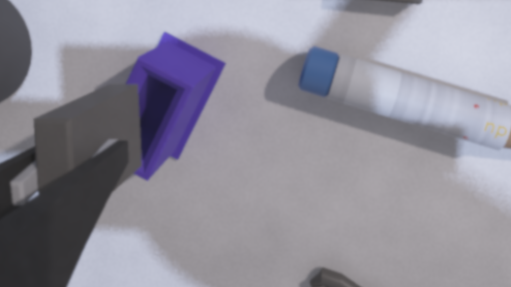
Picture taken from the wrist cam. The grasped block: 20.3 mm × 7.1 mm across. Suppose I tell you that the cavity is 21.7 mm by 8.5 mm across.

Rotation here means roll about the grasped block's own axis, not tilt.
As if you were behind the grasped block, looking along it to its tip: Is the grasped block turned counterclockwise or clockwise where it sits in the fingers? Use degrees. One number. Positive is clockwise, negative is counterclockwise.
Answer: -2

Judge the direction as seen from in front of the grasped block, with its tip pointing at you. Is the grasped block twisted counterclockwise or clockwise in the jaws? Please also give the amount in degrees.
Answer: Clockwise, 2°
